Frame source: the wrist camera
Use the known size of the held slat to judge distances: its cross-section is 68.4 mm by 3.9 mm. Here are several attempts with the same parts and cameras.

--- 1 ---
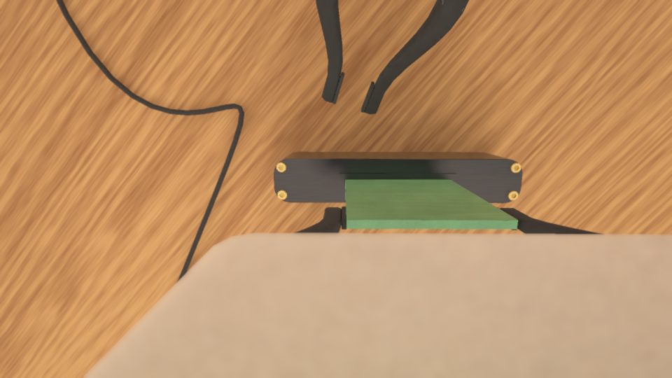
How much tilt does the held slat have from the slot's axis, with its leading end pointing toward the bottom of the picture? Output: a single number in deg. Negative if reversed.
0

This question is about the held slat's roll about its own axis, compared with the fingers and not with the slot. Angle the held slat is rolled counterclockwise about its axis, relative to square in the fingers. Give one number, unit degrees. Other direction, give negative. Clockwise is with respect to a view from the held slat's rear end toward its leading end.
0

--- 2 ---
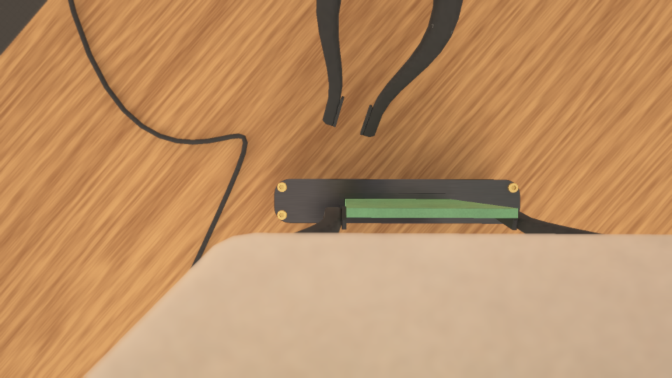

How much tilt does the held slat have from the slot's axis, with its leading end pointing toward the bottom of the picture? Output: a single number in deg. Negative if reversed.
0

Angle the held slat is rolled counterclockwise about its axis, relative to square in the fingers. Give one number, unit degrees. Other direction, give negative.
0

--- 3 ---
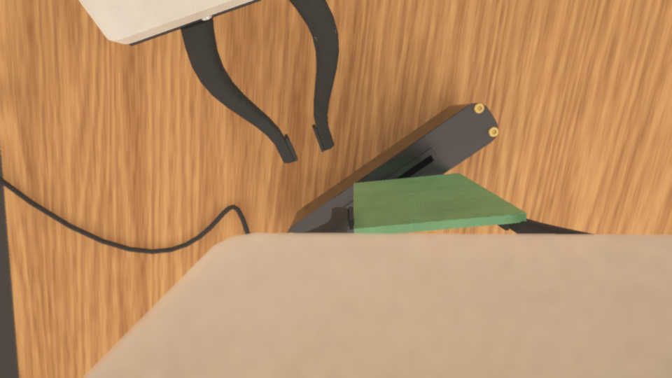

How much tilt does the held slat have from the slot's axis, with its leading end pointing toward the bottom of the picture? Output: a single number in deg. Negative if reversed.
-1

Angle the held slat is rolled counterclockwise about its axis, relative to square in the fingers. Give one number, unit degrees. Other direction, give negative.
6

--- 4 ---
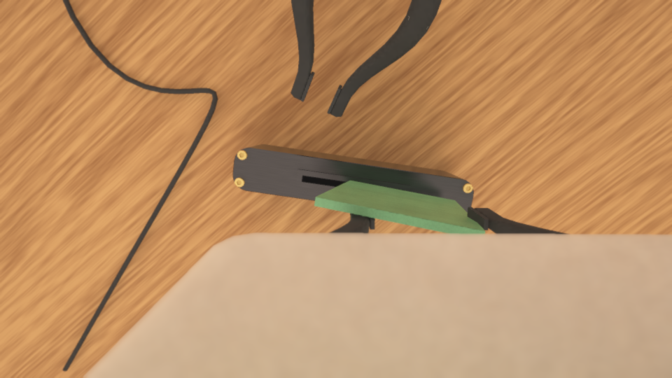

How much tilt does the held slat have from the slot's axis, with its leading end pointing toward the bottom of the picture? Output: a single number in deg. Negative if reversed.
4

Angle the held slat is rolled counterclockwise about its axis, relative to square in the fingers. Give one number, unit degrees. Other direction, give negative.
-10

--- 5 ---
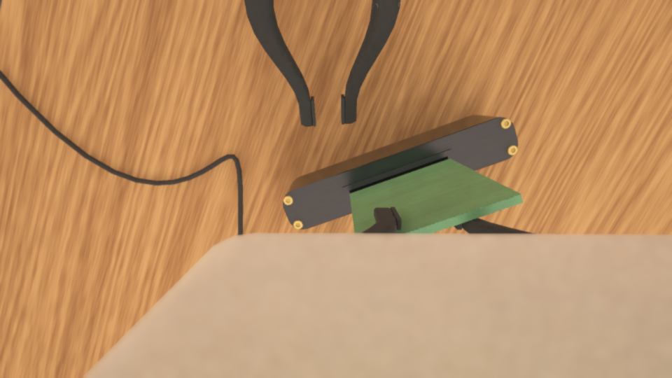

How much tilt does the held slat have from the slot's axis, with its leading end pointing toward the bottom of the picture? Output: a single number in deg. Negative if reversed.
0

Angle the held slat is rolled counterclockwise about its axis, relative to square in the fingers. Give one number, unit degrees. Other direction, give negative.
20

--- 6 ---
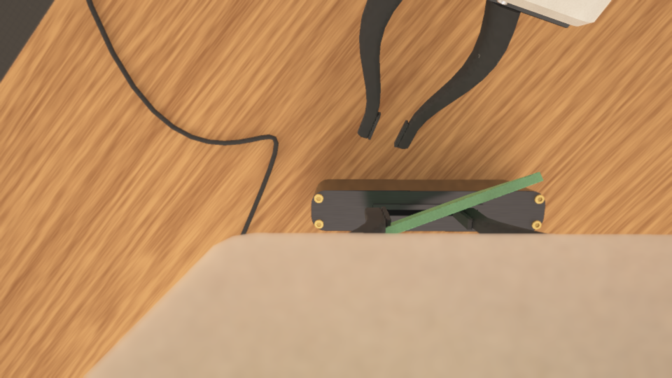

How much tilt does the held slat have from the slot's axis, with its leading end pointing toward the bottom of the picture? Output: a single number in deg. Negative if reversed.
18

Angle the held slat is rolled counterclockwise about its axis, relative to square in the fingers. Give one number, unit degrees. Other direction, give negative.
20
